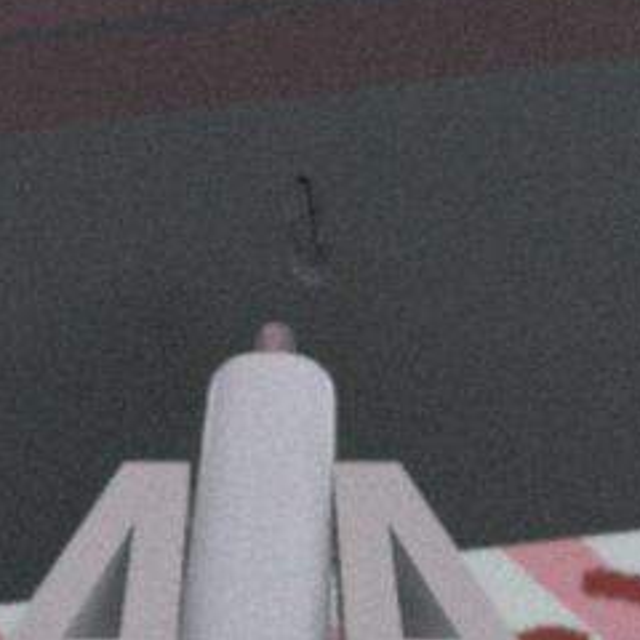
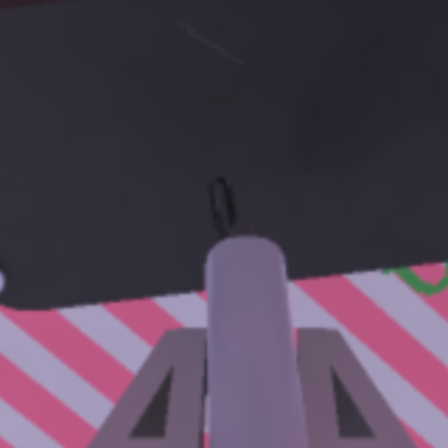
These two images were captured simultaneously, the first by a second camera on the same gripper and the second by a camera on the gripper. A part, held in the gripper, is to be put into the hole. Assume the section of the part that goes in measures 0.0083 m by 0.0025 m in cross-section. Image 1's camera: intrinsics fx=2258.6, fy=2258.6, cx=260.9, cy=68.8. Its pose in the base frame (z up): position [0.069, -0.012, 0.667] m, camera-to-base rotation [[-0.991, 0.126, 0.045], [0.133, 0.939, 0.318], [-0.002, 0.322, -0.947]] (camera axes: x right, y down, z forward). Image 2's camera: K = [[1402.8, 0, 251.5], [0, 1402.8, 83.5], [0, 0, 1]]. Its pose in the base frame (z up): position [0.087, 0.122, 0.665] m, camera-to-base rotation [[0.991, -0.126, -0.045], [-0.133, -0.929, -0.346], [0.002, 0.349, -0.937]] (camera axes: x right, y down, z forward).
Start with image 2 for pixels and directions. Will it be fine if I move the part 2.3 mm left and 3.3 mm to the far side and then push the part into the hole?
Not yet. Swing the part's rear end 2 degrees left, pivoting on its tip. Turn it 8 degrees counterclockwise, as seen from its rear end. Then make that move, and slide it straight in.
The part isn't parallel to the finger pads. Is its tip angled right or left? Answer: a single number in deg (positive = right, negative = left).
-2
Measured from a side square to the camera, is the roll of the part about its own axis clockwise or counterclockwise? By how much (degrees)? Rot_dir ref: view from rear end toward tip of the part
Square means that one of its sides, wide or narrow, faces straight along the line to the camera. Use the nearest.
clockwise, 3 degrees
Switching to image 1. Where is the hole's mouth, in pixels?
[307, 230]
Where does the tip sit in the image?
[275, 378]
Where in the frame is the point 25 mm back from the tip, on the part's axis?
[261, 588]
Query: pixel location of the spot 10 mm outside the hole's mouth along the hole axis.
[309, 287]
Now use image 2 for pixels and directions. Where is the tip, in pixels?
[243, 254]
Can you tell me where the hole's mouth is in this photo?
[223, 211]
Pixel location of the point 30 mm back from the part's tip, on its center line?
[254, 411]
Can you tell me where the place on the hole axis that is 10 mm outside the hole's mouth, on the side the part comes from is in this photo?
[222, 250]
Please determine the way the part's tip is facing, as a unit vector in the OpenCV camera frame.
[-0.04, -0.33, 0.94]
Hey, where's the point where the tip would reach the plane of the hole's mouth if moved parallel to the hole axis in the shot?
[243, 185]
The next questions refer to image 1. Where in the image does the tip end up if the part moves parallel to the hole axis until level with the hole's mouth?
[274, 271]
